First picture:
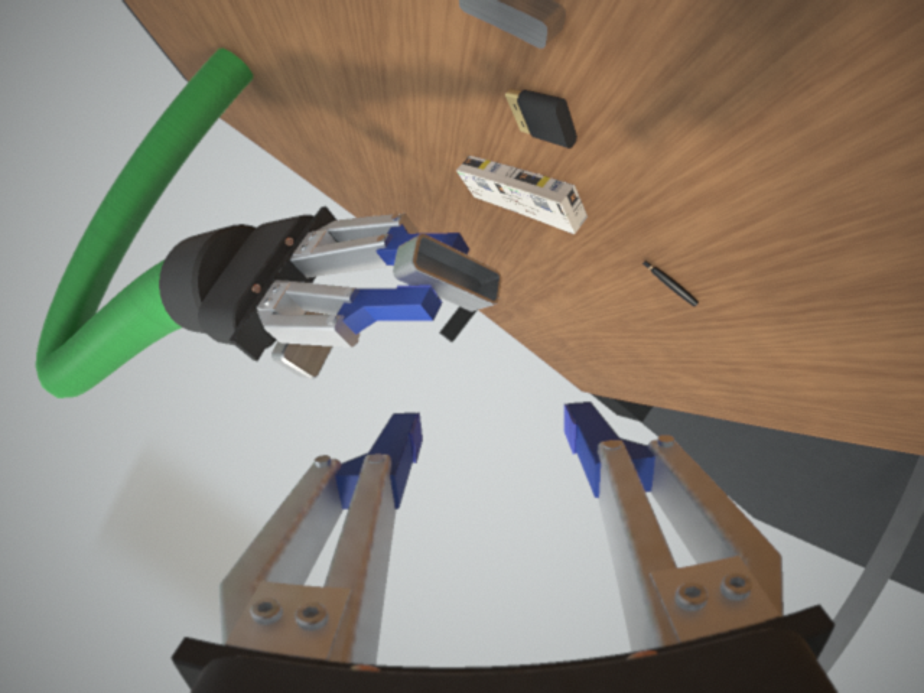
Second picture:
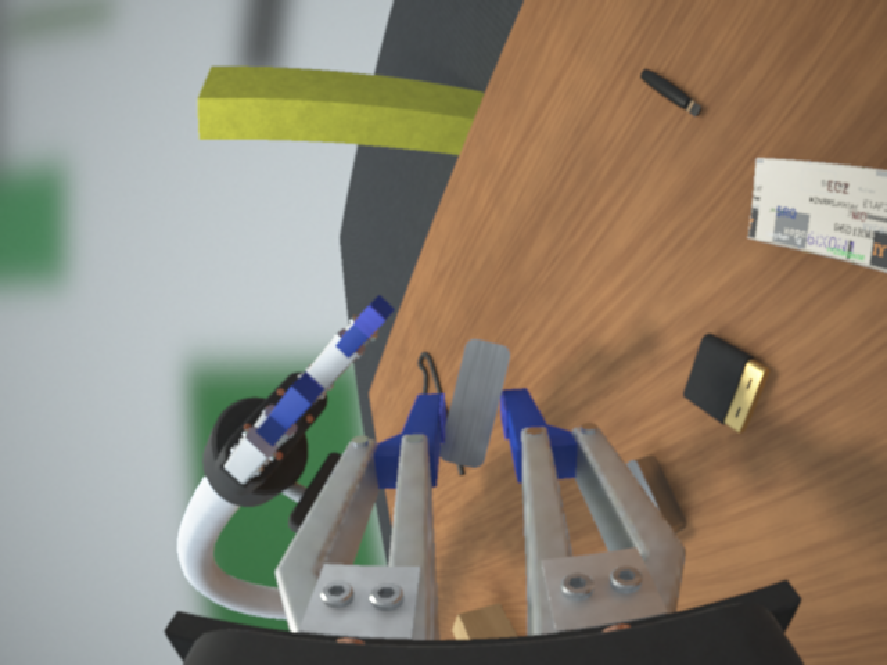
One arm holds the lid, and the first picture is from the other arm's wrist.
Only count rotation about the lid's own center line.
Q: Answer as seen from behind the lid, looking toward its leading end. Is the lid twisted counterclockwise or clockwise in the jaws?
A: clockwise
